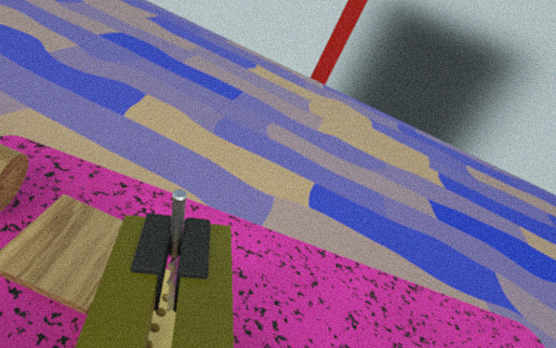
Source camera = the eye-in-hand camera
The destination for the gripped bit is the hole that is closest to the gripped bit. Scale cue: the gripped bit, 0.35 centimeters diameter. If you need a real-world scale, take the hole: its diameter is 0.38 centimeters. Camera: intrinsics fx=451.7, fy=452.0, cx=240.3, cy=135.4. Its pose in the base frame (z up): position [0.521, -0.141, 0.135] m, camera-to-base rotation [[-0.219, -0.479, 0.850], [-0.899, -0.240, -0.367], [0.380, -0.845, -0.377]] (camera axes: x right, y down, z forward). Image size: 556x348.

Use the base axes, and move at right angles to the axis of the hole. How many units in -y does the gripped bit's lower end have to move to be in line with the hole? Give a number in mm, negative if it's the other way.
-1.6
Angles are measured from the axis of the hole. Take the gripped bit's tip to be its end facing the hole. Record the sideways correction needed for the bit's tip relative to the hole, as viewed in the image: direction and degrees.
Left, 10°
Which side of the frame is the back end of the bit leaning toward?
Left
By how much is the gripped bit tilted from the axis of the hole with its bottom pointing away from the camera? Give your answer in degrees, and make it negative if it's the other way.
18
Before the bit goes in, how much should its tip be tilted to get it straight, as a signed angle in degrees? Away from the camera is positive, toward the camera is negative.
-18°
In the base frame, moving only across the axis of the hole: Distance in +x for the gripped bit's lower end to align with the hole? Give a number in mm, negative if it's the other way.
1.7
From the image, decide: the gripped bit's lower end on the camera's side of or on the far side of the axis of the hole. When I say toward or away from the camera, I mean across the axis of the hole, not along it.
Camera's side
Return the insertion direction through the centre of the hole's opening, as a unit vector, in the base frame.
[0.00, 0.00, -1.00]
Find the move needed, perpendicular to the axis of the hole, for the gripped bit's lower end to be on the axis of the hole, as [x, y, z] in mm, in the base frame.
[1.7, 1.6, 0.0]
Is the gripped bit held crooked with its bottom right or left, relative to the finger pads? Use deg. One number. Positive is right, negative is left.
0
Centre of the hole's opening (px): [160, 312]
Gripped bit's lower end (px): [169, 308]
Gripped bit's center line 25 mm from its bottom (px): [173, 263]
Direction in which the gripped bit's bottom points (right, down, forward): [-0.14, 0.76, 0.63]
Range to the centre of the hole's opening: 16.2 cm
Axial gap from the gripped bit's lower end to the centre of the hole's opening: 3.8 mm
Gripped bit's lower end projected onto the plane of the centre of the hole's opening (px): [166, 316]
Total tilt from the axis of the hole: 20 degrees
